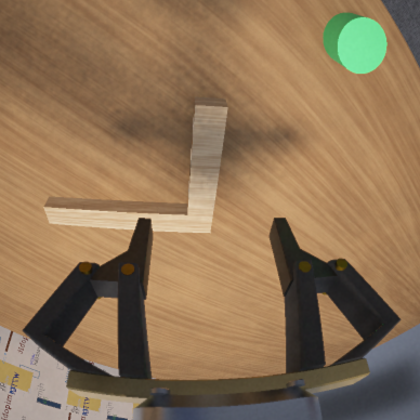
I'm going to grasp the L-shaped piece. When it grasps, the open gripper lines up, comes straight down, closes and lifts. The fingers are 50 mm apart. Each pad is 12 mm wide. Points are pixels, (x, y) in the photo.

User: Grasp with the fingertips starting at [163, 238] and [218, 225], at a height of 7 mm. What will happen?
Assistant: It slips out as the fingers close.
